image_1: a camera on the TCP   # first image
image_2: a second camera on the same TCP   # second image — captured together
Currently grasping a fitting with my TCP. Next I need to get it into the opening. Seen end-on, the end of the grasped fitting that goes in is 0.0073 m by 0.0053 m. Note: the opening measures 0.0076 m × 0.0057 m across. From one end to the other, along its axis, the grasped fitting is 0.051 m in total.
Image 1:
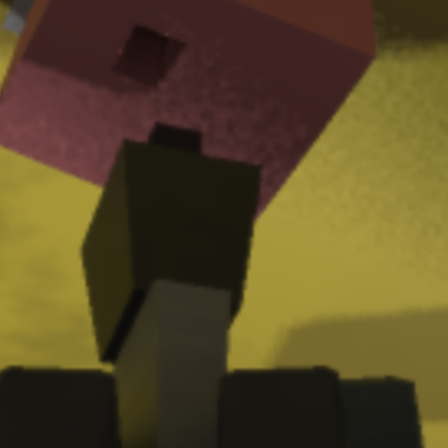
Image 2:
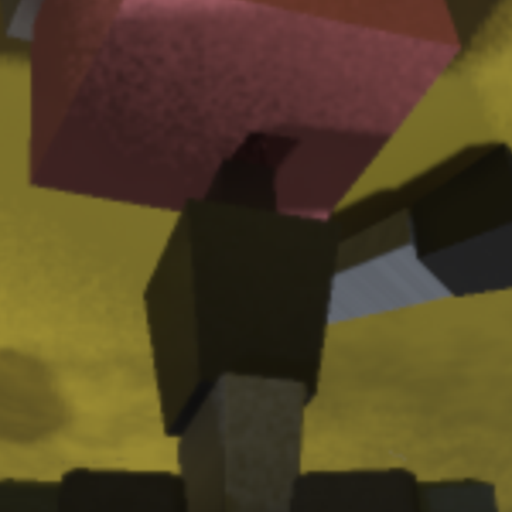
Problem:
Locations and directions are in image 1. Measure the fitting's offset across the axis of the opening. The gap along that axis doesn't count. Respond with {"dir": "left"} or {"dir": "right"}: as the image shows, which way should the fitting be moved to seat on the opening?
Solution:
{"dir": "left"}
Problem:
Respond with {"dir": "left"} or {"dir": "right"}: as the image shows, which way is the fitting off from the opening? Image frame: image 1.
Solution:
{"dir": "right"}
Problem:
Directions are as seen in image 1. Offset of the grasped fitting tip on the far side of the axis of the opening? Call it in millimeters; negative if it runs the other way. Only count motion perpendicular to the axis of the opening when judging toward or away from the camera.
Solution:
5.8
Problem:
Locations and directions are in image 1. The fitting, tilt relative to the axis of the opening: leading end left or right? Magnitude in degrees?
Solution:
left, 6 deg
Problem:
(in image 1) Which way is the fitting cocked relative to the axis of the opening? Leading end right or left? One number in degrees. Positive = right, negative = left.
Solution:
-6
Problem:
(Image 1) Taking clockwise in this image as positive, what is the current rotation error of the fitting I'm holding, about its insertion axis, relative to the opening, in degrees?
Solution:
-7°
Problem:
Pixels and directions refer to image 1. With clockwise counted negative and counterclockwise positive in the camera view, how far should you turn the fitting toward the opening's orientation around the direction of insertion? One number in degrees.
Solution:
-7°
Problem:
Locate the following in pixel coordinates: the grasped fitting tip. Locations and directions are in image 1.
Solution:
(168, 148)
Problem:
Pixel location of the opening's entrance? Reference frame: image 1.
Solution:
(147, 59)
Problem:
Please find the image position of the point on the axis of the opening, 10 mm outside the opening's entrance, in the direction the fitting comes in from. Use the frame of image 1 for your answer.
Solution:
(134, 118)
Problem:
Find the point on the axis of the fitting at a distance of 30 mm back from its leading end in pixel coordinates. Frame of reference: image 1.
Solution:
(168, 372)
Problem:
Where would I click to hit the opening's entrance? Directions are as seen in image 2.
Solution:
(260, 157)
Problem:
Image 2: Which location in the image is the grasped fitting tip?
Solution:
(238, 182)
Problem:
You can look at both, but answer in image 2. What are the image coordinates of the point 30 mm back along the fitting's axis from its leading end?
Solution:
(238, 459)
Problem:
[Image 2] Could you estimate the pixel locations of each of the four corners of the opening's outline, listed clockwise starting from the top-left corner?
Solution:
(250, 132), (299, 140), (269, 182), (222, 174)
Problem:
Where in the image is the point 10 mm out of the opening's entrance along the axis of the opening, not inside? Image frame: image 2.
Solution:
(272, 234)
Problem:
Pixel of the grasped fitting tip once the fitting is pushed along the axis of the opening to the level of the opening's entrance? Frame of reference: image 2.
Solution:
(229, 124)
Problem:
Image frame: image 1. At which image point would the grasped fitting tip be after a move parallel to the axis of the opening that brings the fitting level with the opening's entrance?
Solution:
(176, 104)
